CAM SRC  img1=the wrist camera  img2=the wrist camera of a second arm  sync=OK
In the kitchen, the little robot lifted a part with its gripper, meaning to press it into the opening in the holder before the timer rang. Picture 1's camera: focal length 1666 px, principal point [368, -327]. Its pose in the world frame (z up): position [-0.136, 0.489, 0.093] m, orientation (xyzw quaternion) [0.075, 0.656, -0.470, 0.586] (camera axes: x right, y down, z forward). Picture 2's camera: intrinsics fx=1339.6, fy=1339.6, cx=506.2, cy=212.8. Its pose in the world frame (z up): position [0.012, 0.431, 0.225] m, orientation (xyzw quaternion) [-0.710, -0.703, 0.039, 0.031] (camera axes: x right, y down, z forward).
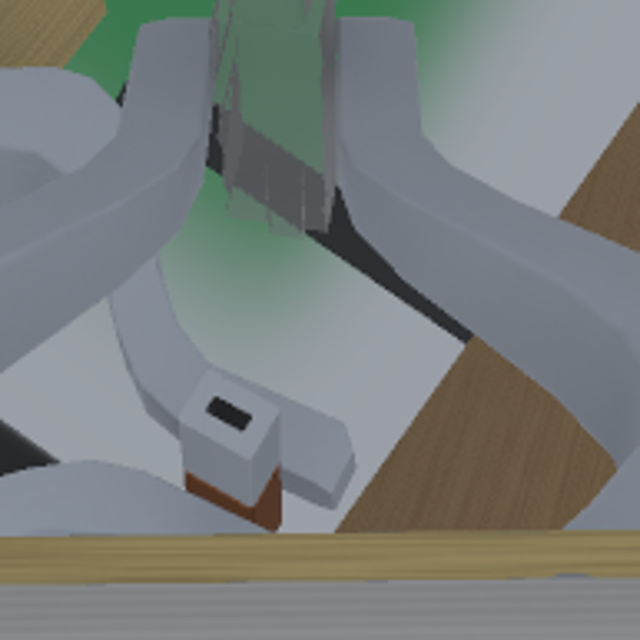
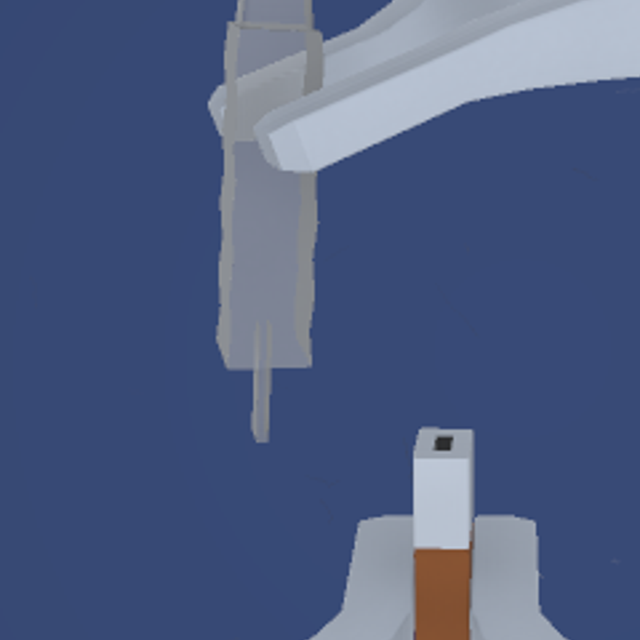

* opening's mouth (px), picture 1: [228, 413]
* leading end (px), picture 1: [286, 231]
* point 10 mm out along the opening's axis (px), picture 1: [225, 359]
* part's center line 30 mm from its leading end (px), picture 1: [277, 61]
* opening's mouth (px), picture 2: [443, 443]
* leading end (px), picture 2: [260, 436]
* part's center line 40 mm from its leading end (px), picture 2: [273, 29]
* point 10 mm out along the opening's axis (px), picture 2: [442, 349]
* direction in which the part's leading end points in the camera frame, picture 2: [-0.07, 0.98, 0.20]
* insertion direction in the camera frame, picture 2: [0.00, 0.98, 0.21]
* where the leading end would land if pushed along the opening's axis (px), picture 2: [260, 456]
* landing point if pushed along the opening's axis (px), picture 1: [287, 243]
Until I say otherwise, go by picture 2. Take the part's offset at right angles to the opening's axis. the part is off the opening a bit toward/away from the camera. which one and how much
toward, 1.5 mm
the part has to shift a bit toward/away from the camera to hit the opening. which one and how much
away, 1.5 mm
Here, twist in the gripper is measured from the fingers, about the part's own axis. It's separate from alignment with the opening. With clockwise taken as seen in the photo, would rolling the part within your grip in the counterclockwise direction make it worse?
No
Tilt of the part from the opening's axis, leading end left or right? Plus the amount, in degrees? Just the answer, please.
left, 4°
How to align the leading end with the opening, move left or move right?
right
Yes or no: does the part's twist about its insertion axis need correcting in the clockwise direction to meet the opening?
Yes
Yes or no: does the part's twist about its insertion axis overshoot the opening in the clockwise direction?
No
